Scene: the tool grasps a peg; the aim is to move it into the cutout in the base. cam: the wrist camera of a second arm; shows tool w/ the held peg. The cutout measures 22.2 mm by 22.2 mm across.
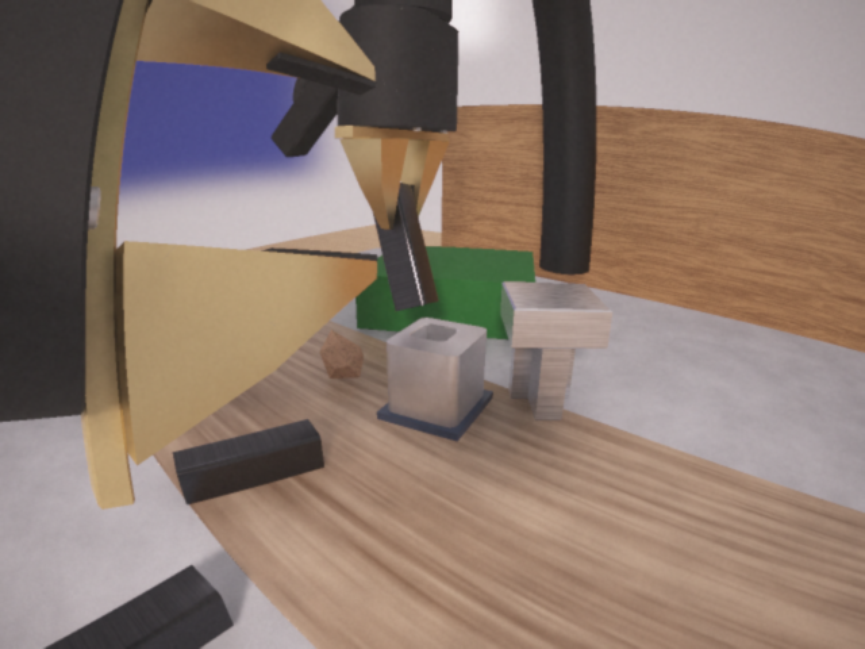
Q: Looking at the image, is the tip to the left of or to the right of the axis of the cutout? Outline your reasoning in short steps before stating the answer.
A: Tip at (417, 306), cutout at (434, 332)
Gap along the axis ≈ 13.6 mm
Pushed straight in, it lands at (417, 328)
Its miss has a component of 16.9 px left
Scale that way ≈ 1.72 px/mm
Offset = 16.9 / 1.72 = 9.8 mm
So: Left

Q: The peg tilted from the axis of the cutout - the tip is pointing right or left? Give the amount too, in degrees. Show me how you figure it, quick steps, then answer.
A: Tip at (417, 306)
50 mm back along its center line: (397, 223)
If it were straight, that would be at (417, 220)
The difference has a component of 21.0 px left
At about 1.76 px/mm, that's 21.0 / 1.76 = 11.9 mm
Its back end leans asin(11.9 / 50) = 14° that way, so its tip points right
So: 14 degrees right

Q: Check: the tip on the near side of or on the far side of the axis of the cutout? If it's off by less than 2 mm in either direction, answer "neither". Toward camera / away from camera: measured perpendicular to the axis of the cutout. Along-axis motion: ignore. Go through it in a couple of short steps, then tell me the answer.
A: Tip at (417, 306), cutout at (434, 332)
Gap along the axis ≈ 13.6 mm
Pushed straight in, it lands at (417, 328)
Its miss has a component of 3.6 px to the far side
Scale that way ≈ 0.62 px/mm
Offset = 3.6 / 0.62 = 5.8 mm
So: Far side

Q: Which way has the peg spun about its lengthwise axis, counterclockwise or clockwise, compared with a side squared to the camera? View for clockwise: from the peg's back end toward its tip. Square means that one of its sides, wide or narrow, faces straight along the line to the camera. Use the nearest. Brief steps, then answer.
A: Across its tip, its midline runs from (402, 310) to (432, 302)
Square to the camera, that would run from (400, 310) to (434, 302)
So it's rolled about 28° clockwise
So: Clockwise

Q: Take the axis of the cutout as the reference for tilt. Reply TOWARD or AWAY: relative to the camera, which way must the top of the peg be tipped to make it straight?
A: TOWARD

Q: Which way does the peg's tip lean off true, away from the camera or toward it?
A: Toward
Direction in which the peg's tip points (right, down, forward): [0.23, 0.97, 0.03]
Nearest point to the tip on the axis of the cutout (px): (434, 309)
